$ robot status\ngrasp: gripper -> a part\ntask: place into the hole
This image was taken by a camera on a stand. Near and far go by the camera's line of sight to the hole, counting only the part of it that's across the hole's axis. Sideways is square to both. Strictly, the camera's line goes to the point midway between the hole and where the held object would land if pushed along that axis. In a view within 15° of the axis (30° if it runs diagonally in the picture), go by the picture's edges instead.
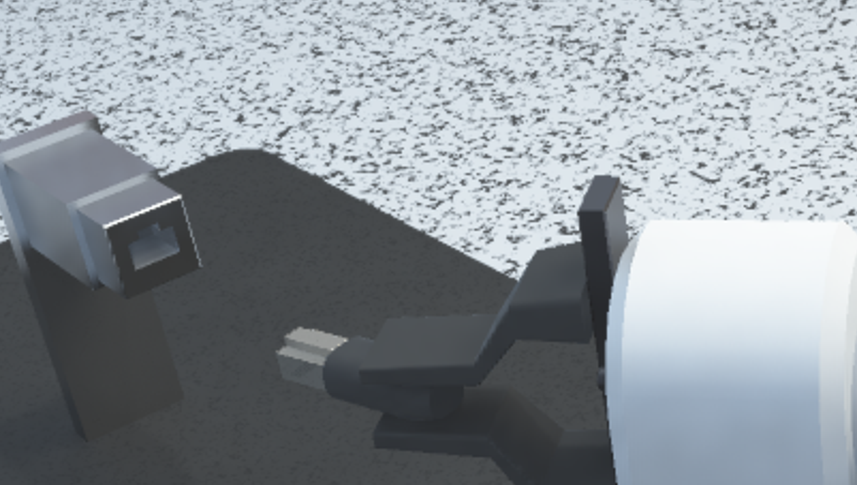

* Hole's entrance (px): (154, 247)
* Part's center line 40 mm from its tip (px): (430, 390)
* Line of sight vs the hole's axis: 31°
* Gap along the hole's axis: 78.0 mm
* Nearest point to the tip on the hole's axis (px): (307, 348)
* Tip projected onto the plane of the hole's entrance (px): (143, 252)
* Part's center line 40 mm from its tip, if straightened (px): (388, 413)

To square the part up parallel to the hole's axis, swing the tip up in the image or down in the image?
Up

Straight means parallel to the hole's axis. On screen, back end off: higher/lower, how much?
Higher, 13°

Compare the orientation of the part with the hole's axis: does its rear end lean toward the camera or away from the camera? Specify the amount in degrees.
Away, 11°

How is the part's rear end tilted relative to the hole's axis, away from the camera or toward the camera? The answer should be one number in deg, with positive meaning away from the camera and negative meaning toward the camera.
+11

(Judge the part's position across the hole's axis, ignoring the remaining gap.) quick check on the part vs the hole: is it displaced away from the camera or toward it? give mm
toward the camera, 1.8 mm

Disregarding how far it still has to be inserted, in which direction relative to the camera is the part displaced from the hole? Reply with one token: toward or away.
toward

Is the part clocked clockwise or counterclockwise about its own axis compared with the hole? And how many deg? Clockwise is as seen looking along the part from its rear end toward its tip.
Clockwise, 1°
